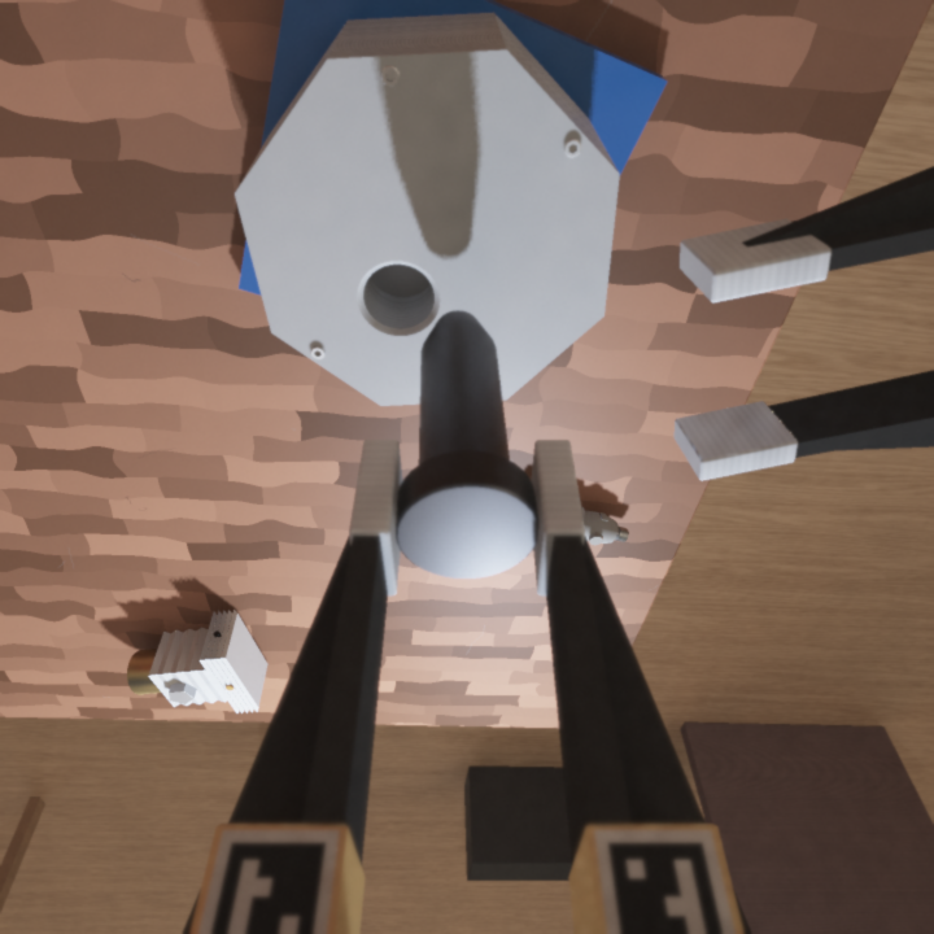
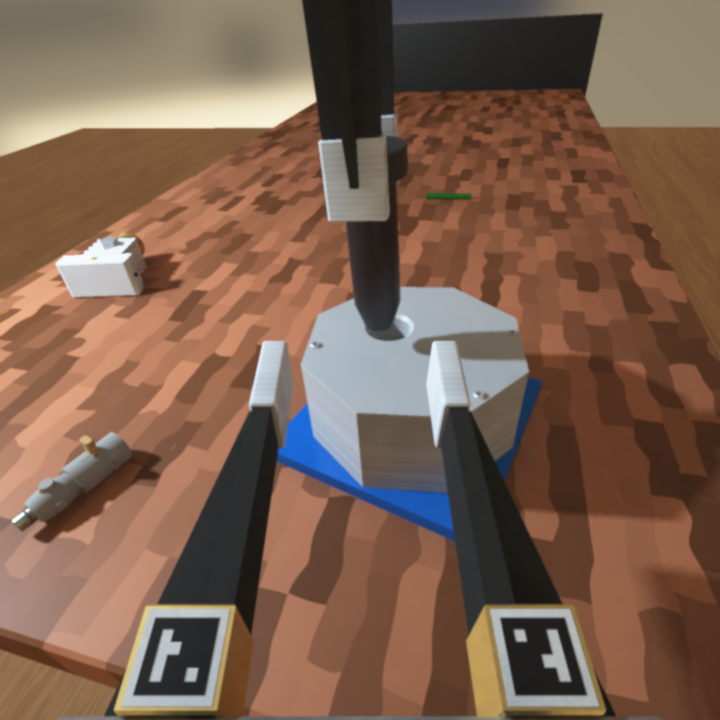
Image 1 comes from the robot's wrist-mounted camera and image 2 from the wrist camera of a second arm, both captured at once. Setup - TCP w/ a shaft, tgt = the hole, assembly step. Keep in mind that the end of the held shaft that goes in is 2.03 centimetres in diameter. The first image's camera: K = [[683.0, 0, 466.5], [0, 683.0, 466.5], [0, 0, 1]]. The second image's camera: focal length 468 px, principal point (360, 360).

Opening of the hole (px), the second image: (389, 326)
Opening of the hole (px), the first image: (398, 300)

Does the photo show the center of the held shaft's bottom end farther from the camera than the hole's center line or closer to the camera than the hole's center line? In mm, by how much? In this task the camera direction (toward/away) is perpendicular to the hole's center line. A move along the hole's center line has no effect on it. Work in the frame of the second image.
16.4 mm closer

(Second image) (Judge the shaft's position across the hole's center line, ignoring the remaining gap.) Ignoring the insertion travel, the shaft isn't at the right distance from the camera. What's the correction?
Move it farther from the camera.
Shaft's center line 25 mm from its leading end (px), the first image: (460, 384)
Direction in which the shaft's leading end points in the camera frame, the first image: [-0.04, -0.69, 0.72]
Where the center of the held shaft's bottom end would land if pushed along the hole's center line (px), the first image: (456, 306)
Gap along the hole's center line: 13.4 mm
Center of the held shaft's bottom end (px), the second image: (379, 323)
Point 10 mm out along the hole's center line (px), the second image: (388, 309)
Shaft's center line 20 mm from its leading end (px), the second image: (376, 284)
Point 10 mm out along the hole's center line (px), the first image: (397, 317)
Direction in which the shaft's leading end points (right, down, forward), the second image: [0.09, 0.78, 0.62]
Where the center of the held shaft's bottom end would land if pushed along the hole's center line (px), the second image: (380, 346)

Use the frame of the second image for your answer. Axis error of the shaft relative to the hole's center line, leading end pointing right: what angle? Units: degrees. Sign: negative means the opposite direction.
2

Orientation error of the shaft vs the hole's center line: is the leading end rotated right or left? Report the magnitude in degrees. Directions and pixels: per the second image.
2° right
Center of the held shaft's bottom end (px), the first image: (457, 330)
